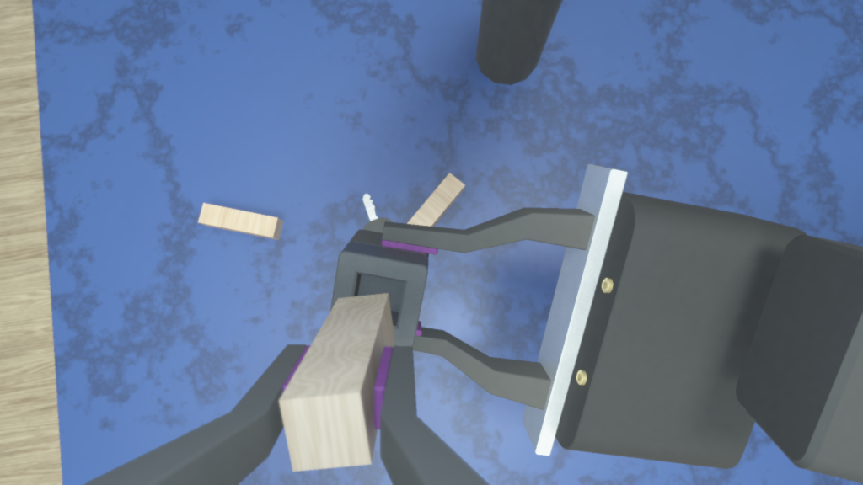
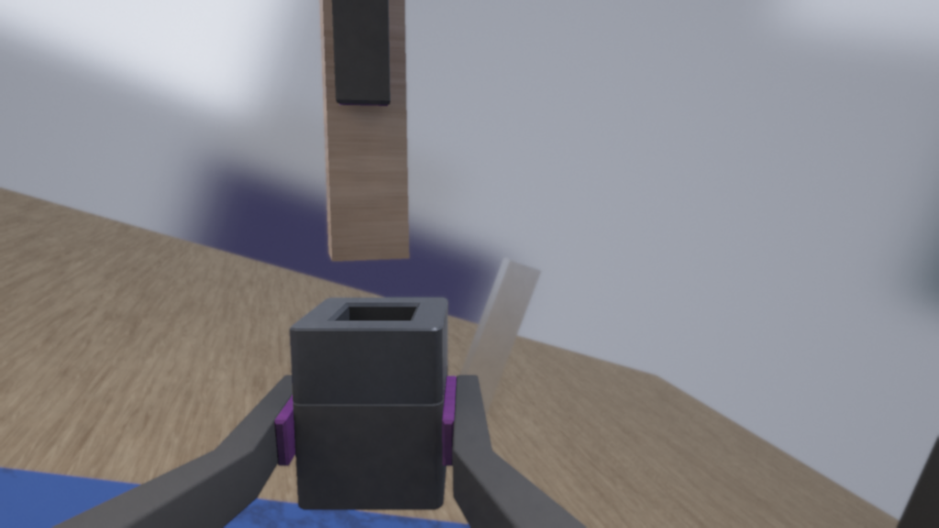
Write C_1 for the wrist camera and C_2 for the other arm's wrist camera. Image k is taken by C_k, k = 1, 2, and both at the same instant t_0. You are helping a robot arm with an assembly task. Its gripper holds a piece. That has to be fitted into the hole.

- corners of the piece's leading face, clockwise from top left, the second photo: [328, 252], [396, 250], [409, 258], [332, 261]
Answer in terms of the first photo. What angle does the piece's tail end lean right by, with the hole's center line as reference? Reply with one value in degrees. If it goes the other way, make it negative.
0
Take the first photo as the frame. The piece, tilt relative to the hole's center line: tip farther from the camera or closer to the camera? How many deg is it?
0°
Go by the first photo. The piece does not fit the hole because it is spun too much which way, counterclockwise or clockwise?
counterclockwise
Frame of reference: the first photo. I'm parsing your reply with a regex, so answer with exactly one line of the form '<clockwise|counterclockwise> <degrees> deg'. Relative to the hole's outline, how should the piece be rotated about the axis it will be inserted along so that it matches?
clockwise 17 deg
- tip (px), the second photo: [367, 255]
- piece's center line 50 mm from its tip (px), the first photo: [333, 412]
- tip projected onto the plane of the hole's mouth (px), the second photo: [368, 309]
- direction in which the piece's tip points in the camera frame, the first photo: [0.01, -0.22, 0.98]
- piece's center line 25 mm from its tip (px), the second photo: [363, 132]
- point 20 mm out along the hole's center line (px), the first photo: [368, 324]
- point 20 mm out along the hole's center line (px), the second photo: [374, 215]
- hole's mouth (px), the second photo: [377, 310]
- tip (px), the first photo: [366, 319]
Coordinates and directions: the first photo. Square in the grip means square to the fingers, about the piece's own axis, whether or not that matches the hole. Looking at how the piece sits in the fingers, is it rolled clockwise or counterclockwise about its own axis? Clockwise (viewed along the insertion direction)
counterclockwise
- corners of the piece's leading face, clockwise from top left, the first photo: [338, 298], [388, 293], [394, 340], [345, 345]
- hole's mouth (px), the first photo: [377, 300]
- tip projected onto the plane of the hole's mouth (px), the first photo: [371, 306]
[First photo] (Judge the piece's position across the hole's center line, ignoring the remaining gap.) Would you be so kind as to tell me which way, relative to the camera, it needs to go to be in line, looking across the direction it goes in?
Toward the camera
